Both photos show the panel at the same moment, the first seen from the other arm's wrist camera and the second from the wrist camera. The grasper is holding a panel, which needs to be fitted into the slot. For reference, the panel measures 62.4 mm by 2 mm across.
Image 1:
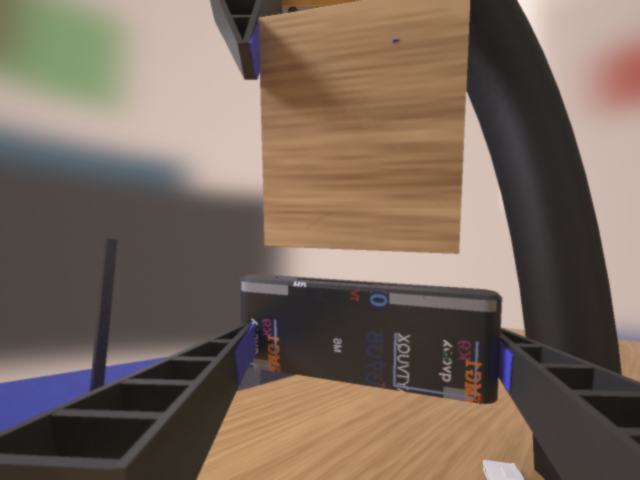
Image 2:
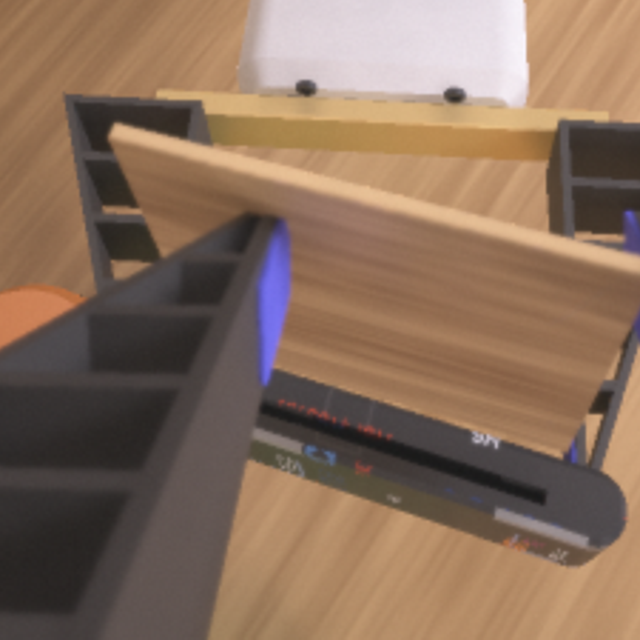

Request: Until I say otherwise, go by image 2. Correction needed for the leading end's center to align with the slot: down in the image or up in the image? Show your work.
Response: Leading end at (379, 391), slot at (365, 439)
Gap along the axis ≈ 11.9 mm
Pushed straight in, it lands at (381, 407)
Its miss has a component of 31.7 px up in the image
Scale that way ≈ 6.22 px/mm
Offset = 31.7 / 6.22 = 5.1 mm
=> Down
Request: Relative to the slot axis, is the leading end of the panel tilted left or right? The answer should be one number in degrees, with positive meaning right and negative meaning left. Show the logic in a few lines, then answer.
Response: Leading end at (379, 391)
50 mm back along its center line: (373, 276)
If it were straight, that would be at (369, 295)
The difference has a component of 4.2 px right
At about 7.86 px/mm, that's 4.2 / 7.86 = 0.5 mm
Its rear end leans asin(0.5 / 50) = 1° that way, so its leading end points left
=> -1
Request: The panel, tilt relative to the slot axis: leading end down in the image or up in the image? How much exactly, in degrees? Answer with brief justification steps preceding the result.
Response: Leading end at (379, 391)
50 mm back along its center line: (373, 276)
If it were straight, that would be at (369, 295)
The difference has a component of 19.5 px up in the image
At about 7.89 px/mm, that's 19.5 / 7.89 = 2.5 mm
Its rear end leans asin(2.5 / 50) = 3° that way, so its leading end points down in the image
=> Down, 3 degrees
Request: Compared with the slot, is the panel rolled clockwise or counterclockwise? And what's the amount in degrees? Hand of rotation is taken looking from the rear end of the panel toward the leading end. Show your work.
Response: Across its leading end, its midline runs from (208, 340) to (563, 445)
Matched to the slot, that would run from (209, 337) to (562, 448)
So it's rolled about 1° counterclockwise
=> Counterclockwise, 1 degree
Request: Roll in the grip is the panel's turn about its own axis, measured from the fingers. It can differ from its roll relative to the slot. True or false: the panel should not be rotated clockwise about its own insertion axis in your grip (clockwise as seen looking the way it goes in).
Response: True
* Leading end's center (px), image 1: (354, 249)
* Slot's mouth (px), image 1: (361, 283)
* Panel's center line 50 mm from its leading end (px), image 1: (355, 85)
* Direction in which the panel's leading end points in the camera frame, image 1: [0.01, 0.99, 0.13]
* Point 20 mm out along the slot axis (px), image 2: (361, 413)
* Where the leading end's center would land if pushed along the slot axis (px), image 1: (354, 286)
